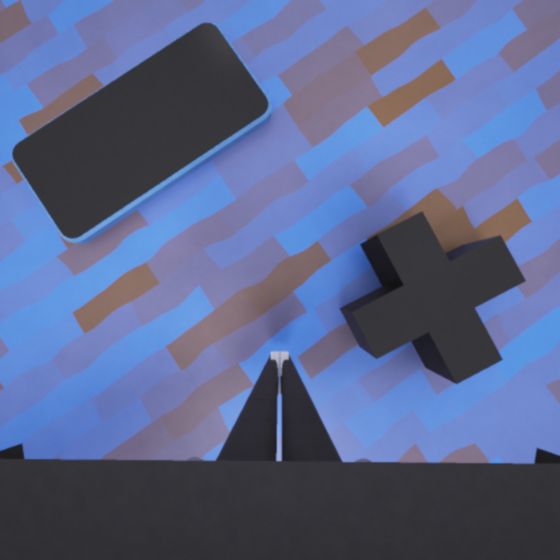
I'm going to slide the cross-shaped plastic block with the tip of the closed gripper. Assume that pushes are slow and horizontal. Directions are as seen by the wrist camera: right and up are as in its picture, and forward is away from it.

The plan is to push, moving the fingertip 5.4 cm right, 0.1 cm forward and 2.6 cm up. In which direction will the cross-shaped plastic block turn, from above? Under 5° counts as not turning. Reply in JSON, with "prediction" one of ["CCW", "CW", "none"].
{"prediction": "none"}
